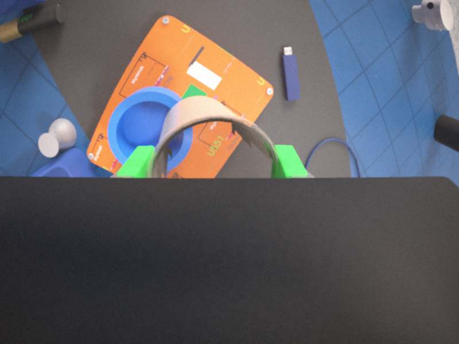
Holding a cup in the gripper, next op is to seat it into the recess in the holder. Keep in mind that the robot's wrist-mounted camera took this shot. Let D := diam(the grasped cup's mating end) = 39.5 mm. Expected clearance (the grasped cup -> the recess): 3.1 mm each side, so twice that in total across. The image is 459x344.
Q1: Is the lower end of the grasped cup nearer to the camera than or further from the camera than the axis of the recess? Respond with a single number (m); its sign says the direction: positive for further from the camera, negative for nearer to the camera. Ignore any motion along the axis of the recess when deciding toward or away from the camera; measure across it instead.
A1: -0.011

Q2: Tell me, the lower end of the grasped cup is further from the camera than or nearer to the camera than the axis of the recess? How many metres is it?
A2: nearer, 0.011 m

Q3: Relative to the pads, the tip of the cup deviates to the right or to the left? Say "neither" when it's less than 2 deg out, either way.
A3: left

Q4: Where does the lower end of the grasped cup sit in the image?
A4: (198, 131)

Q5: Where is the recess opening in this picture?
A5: (149, 135)

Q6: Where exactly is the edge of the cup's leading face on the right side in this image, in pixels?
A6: (232, 133)

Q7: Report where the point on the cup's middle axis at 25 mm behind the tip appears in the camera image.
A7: (203, 146)

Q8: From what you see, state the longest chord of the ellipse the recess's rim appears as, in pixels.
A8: 68 px

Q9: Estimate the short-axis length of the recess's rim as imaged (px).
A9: 65 px

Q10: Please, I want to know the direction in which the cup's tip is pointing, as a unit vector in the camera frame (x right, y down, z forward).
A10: [-0.22, -0.44, 0.87]

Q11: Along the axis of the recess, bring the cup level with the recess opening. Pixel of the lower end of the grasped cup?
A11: (195, 121)

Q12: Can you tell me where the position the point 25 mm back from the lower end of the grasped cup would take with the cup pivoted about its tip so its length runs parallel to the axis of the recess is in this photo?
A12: (203, 146)
